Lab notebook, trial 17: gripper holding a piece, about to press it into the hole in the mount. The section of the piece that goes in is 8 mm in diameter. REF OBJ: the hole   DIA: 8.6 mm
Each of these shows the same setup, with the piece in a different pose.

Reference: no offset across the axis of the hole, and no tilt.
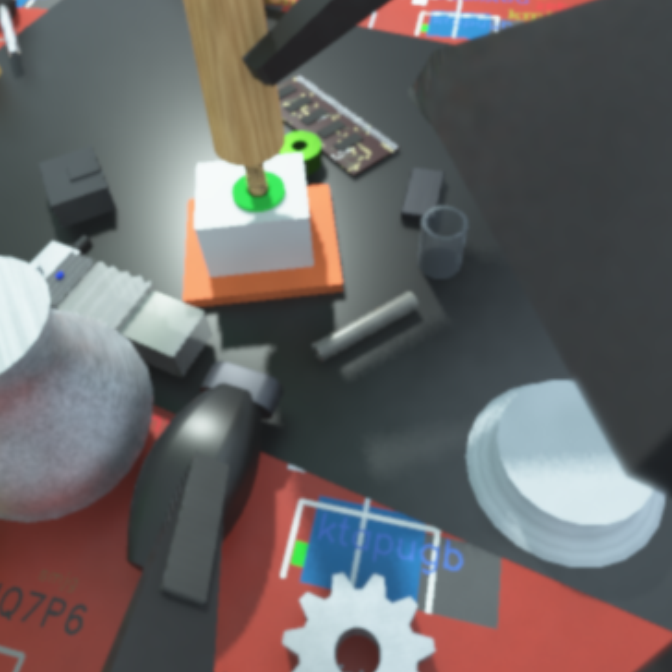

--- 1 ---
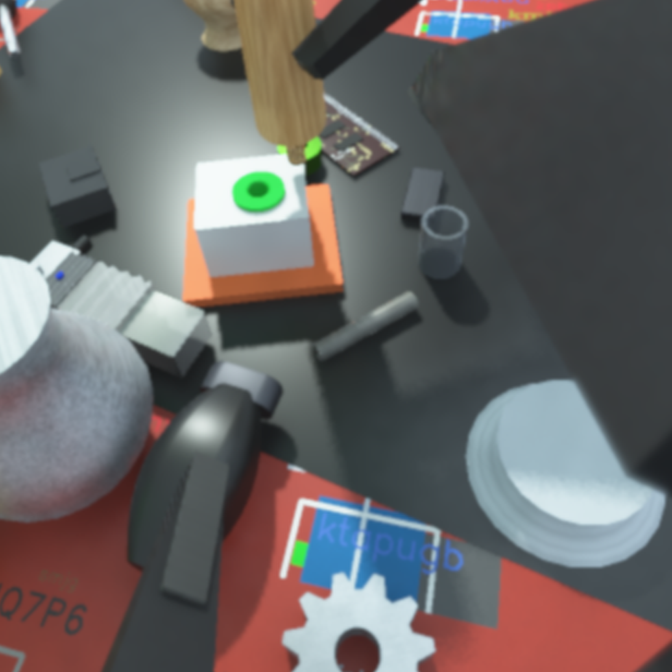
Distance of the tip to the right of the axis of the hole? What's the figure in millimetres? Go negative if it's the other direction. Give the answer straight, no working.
17.2
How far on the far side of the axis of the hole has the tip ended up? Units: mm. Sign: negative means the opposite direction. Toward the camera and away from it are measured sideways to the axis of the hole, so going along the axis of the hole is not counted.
10.6

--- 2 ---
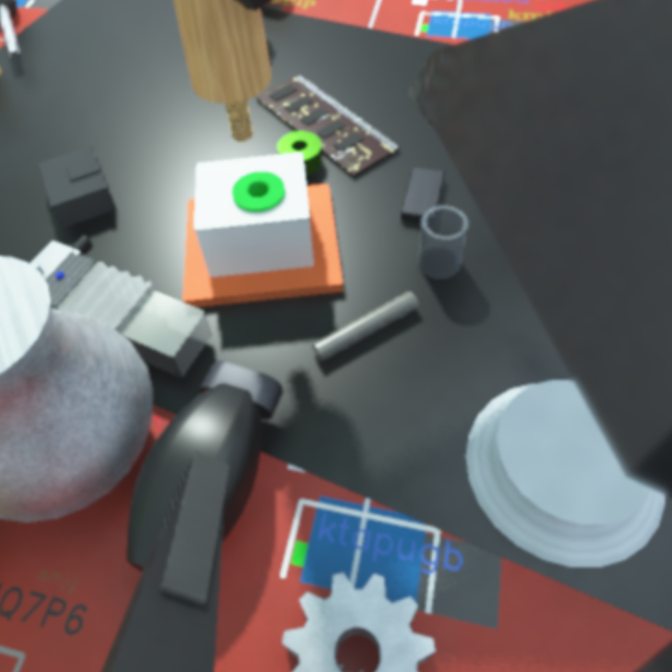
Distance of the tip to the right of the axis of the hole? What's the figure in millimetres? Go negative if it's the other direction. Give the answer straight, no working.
-2.0
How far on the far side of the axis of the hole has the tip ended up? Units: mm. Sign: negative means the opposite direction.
-1.2

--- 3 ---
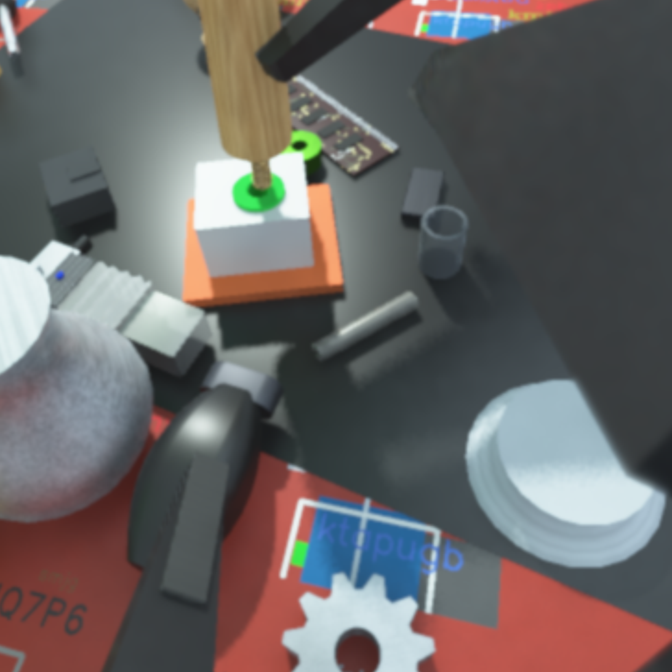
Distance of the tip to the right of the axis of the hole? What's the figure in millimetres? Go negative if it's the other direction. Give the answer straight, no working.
2.3
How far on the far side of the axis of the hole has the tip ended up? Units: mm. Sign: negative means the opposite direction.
1.0

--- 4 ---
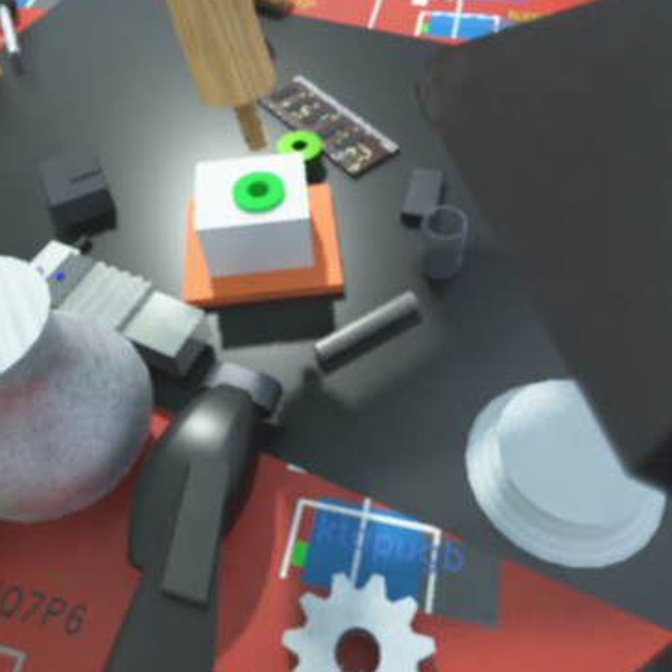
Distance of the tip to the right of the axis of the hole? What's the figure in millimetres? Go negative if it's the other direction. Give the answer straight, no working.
2.7
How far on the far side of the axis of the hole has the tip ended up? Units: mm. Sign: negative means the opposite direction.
-4.6

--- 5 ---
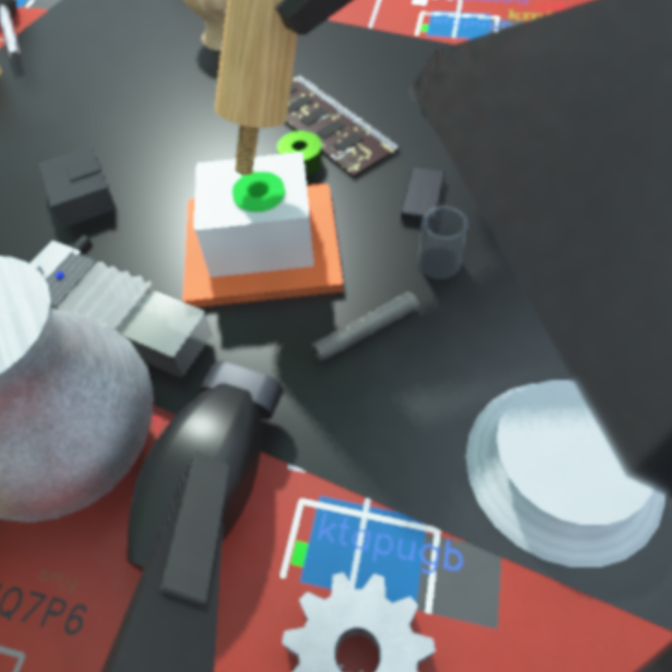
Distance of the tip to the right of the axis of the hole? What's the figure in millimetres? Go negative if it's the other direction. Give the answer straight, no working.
-4.3
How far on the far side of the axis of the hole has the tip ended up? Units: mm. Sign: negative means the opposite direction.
2.2

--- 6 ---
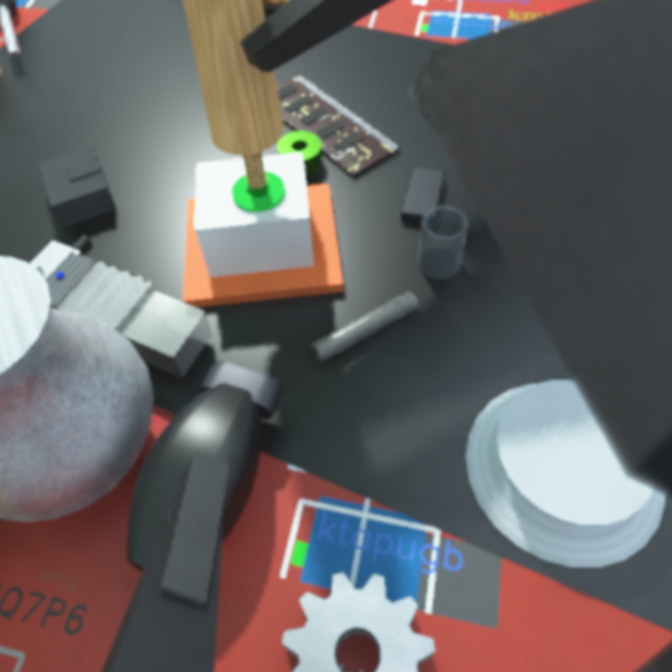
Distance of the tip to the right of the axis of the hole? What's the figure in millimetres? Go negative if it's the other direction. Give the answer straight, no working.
0.1
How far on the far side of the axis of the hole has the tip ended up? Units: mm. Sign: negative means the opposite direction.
0.1

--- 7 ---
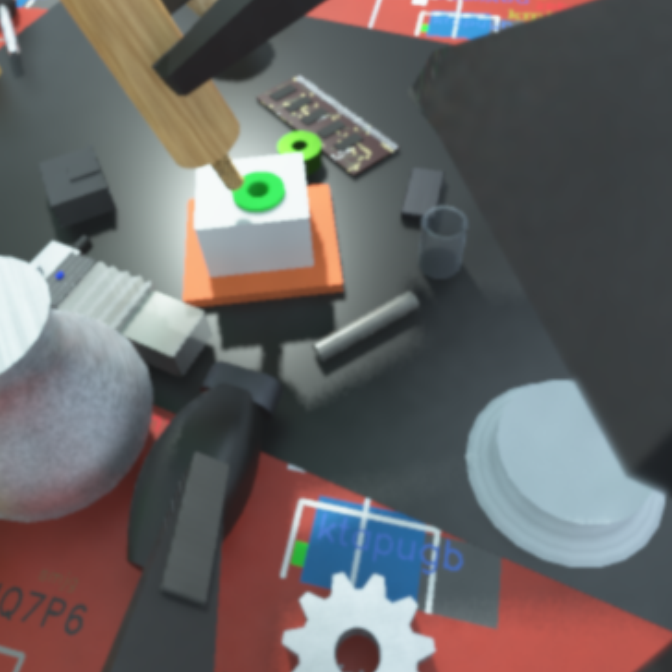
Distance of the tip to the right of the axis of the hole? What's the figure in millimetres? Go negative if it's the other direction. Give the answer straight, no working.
-8.3
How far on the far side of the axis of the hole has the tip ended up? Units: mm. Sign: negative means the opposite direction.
-4.6
